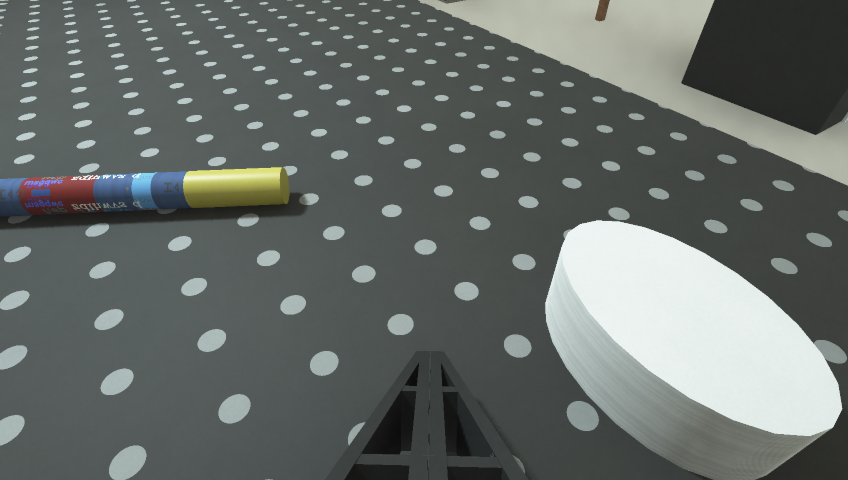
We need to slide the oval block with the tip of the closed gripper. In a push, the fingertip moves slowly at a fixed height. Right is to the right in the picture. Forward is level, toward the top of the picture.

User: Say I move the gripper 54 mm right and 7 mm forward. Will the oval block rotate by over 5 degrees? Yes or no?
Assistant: No
